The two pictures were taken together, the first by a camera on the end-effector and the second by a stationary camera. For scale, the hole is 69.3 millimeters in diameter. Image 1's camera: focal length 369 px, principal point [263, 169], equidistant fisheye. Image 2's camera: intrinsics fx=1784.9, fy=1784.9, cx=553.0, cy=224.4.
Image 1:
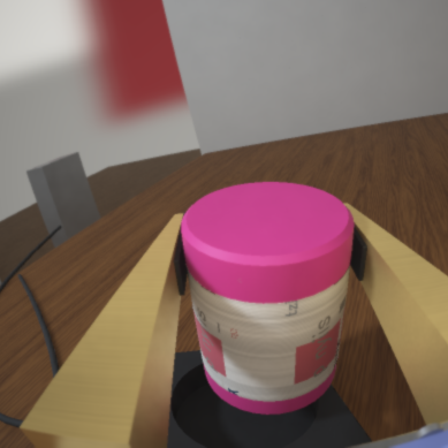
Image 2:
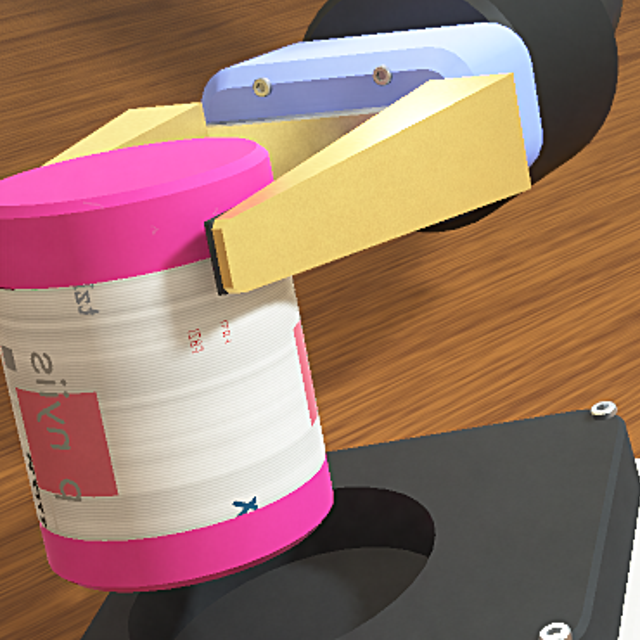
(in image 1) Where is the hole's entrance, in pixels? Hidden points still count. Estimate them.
[244, 398]
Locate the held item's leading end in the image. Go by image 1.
[270, 363]
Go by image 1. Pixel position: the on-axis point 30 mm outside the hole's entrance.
[243, 351]
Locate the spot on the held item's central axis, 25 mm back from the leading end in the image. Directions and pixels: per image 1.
[269, 326]
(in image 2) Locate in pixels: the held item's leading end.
[194, 532]
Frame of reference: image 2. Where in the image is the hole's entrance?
[282, 573]
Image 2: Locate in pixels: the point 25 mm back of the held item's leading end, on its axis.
[171, 423]
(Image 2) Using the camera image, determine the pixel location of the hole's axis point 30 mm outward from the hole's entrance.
[239, 454]
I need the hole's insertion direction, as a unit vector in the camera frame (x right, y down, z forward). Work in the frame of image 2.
[0.25, 0.90, 0.35]
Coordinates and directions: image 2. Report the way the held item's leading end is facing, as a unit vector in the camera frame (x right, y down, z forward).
[0.15, 0.96, 0.22]
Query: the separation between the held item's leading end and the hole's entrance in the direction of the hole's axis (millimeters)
16
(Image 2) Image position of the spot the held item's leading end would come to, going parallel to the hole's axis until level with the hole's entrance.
[217, 594]
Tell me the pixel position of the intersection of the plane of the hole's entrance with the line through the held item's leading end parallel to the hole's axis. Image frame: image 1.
[269, 387]
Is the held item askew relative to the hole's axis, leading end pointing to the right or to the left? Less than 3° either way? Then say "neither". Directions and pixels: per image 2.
left
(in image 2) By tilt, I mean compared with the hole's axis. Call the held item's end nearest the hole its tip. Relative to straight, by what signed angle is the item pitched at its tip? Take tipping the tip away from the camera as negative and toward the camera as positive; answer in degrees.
+6°
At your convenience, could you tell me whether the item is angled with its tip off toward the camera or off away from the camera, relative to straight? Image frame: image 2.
Toward
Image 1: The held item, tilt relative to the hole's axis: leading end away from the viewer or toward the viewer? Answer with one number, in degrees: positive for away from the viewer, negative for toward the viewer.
+10
